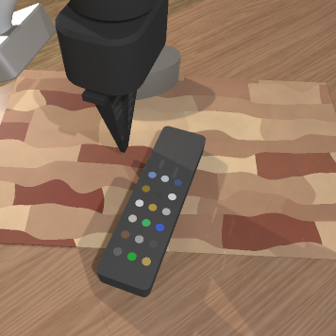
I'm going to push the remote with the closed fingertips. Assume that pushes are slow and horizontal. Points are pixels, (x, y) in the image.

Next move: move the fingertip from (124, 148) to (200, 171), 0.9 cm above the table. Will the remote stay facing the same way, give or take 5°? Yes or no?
No
